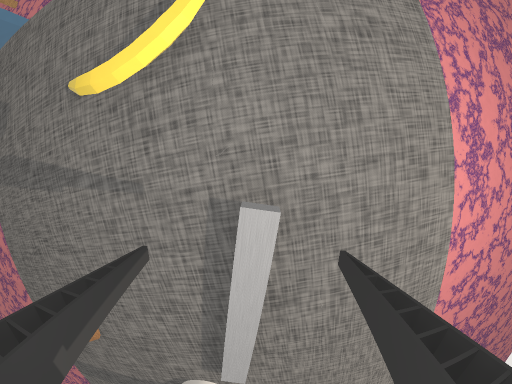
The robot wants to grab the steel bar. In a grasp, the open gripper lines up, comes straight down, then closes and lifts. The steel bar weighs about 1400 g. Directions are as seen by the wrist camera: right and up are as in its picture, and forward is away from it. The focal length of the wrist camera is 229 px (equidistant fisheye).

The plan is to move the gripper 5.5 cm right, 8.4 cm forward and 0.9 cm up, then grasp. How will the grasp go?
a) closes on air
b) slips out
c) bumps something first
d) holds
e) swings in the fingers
c
